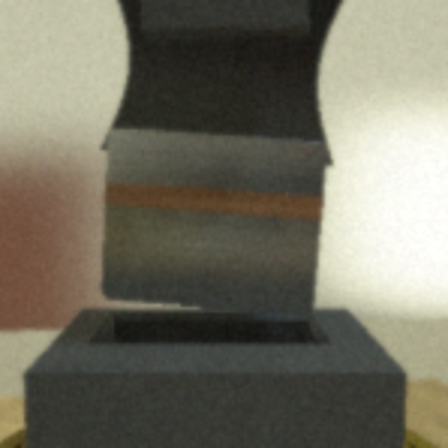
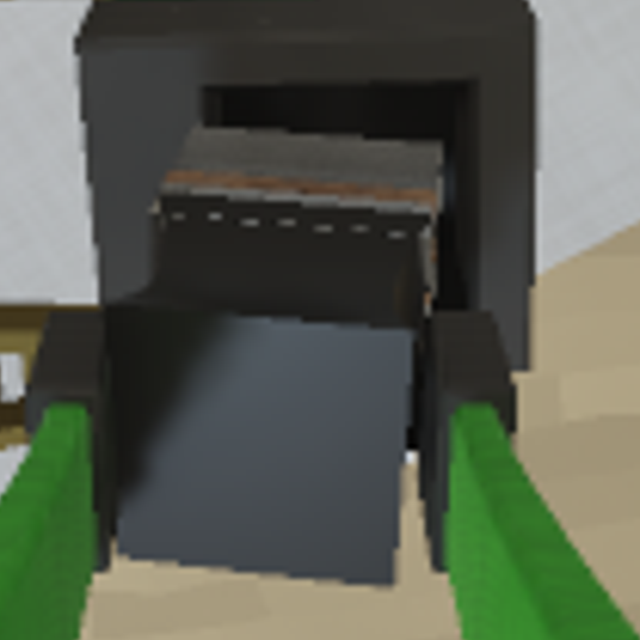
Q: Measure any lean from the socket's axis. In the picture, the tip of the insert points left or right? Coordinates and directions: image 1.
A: left
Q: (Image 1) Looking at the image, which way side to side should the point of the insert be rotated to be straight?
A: Right
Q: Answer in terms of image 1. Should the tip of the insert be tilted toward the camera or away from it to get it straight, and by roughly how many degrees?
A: Toward the camera, 8°
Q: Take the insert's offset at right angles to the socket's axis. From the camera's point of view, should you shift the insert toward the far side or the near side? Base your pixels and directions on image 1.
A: The far side
